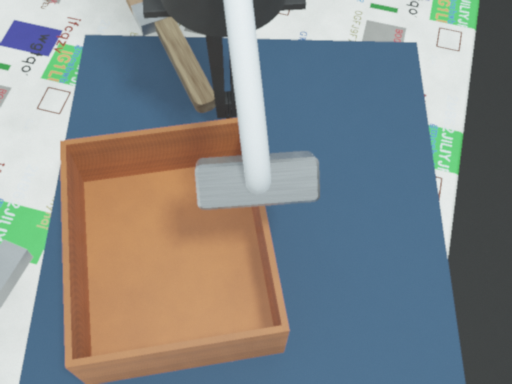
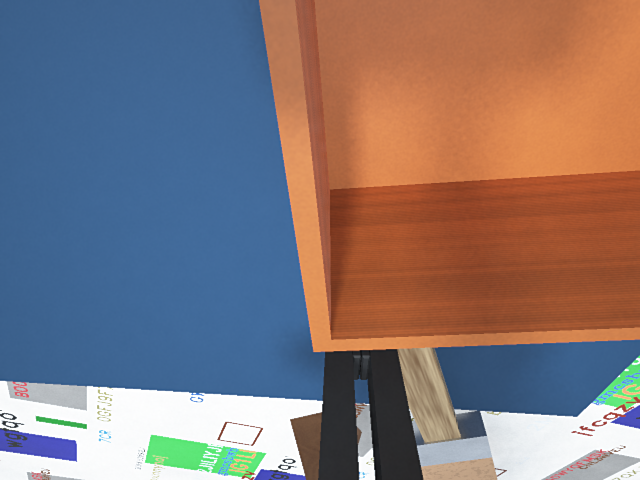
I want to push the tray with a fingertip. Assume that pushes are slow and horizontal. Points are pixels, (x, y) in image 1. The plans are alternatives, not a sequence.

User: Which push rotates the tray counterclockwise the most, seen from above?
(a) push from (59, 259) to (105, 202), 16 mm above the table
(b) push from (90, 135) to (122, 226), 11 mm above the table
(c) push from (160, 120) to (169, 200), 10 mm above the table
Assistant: (b)

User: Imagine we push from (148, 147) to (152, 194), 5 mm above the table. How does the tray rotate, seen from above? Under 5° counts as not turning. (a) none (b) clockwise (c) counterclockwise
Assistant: a

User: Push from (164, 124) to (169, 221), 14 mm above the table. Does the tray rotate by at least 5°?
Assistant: No.

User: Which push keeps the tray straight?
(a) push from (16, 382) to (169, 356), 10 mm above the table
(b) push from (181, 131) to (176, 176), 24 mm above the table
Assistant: (b)

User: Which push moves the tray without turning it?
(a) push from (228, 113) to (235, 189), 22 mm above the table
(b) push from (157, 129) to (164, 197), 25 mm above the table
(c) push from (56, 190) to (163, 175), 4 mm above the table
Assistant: (b)
